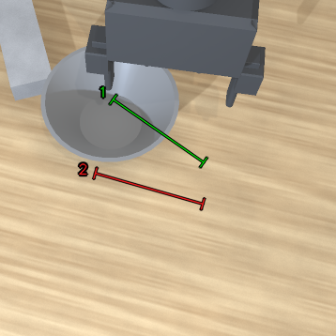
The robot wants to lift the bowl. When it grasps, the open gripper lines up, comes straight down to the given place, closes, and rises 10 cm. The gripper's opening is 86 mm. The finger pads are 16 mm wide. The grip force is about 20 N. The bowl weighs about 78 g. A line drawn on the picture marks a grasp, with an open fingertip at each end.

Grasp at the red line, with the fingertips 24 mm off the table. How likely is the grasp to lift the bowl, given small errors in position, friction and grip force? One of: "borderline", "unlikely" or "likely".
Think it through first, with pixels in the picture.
Open fingertips: (95, 173) and (202, 203)
Way in: a finger hits the bowl at (90, 155).
Answer: unlikely
